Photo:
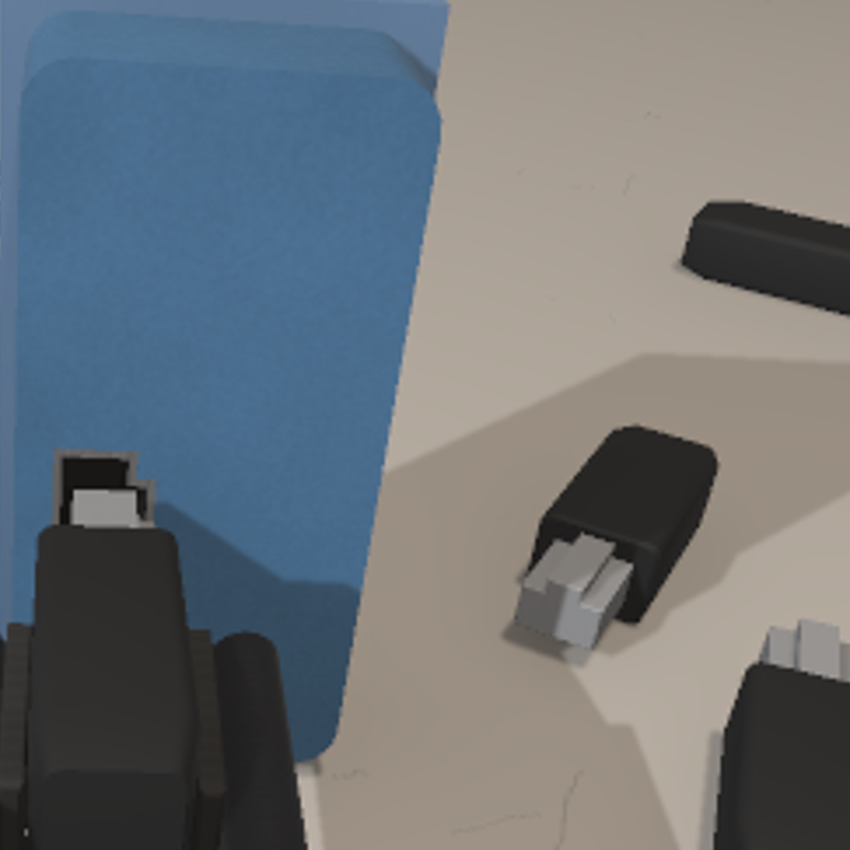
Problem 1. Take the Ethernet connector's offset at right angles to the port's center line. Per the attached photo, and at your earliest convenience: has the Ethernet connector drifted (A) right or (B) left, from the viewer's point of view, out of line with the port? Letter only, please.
A

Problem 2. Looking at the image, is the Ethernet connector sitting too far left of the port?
No

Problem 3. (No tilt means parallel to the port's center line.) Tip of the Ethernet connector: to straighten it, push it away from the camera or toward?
Toward

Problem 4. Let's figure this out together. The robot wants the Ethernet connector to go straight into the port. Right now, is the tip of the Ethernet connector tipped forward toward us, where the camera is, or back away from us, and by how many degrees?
Back away from us, 5 degrees.

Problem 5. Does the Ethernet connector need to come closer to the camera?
Yes.
